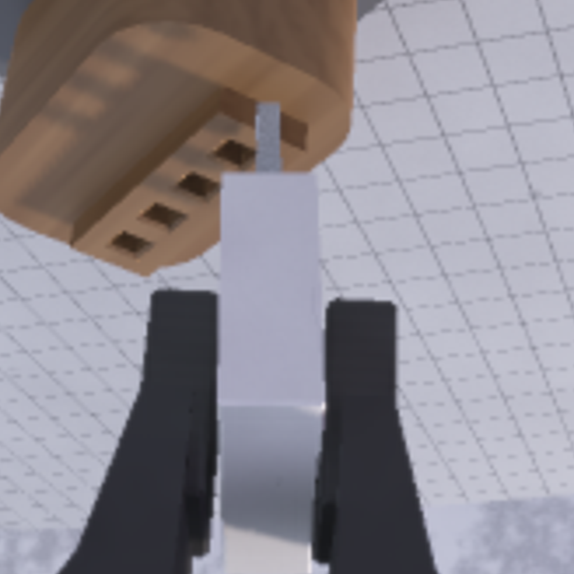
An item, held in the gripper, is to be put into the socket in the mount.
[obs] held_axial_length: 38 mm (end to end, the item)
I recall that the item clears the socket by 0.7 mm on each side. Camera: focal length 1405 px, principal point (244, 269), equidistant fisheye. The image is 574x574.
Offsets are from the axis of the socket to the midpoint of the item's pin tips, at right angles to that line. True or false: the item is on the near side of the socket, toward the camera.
True
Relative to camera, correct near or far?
Far
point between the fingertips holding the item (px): (273, 336)
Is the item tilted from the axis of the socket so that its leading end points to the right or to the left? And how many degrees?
left, 4°
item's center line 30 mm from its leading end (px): (268, 423)
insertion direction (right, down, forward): [0.08, -0.86, 0.51]
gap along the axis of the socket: 2.9 mm
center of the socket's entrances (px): (179, 203)
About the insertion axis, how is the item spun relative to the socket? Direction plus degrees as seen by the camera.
CCW 33°
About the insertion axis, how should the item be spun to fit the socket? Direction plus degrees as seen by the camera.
CW 33°
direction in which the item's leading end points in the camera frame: [0.00, -0.79, 0.62]
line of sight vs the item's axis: 49°
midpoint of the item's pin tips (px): (266, 188)
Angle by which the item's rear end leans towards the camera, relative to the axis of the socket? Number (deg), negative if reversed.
8
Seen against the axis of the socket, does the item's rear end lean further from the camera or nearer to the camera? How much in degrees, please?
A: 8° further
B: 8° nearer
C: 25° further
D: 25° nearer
B
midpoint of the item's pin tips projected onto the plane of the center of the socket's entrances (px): (268, 167)
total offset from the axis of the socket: 13.2 mm
